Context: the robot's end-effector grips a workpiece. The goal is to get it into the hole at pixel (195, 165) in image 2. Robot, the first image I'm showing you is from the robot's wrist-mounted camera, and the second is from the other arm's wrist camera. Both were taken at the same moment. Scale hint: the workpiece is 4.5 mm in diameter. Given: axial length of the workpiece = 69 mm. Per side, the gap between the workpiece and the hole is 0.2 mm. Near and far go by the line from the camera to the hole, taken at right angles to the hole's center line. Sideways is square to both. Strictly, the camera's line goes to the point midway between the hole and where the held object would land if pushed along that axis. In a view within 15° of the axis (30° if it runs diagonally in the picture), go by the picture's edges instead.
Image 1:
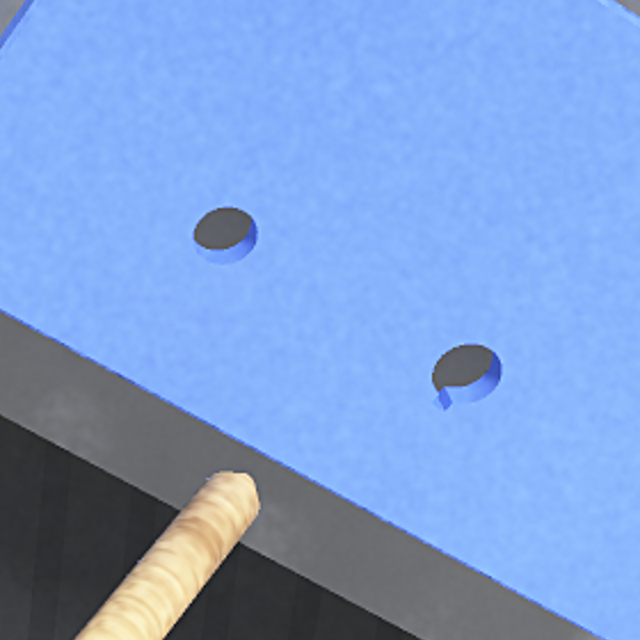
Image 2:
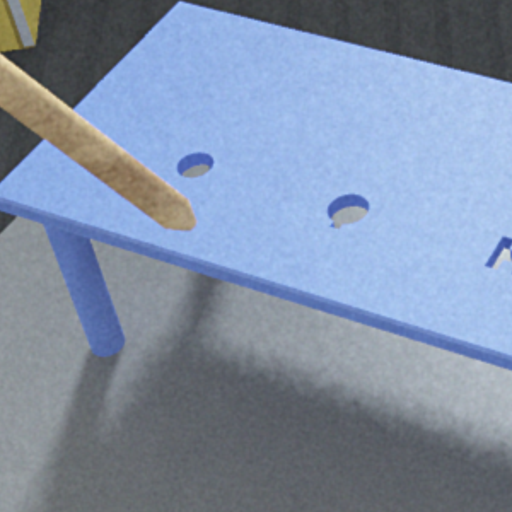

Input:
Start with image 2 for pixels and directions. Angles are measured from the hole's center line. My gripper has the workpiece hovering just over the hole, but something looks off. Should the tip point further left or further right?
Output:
Further left.

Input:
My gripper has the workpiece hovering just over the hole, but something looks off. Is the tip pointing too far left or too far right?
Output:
Too far right.

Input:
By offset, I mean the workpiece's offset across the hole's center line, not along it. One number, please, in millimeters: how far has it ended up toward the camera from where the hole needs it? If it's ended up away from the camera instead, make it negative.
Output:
+17.7 mm

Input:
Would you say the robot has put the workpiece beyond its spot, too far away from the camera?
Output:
No
